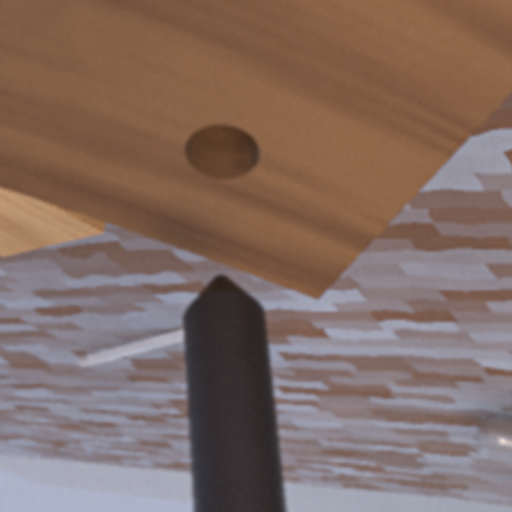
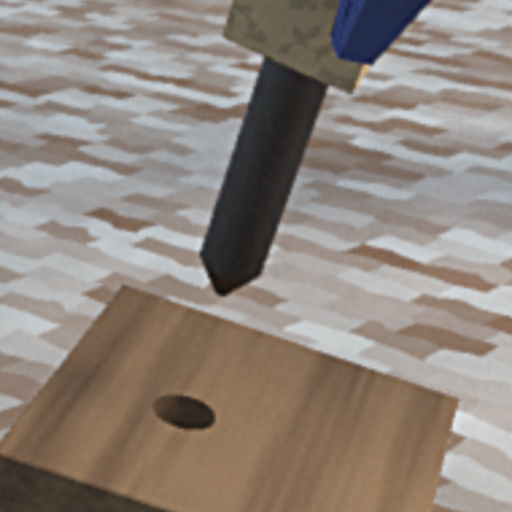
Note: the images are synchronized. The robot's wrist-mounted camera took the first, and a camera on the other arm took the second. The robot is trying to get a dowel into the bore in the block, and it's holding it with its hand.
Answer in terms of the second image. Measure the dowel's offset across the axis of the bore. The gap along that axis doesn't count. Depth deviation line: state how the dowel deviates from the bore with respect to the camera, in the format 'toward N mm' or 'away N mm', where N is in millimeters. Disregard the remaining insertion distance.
toward 1.3 mm
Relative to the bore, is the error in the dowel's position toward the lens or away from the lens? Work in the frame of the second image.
Toward the lens
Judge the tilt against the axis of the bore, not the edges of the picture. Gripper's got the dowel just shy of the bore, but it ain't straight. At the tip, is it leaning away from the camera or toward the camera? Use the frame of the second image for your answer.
Away
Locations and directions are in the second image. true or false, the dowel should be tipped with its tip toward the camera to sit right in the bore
true
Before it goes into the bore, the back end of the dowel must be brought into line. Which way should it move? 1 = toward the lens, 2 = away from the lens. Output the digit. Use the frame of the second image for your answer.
2
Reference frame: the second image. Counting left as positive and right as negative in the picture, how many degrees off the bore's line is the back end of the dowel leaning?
-3.0°
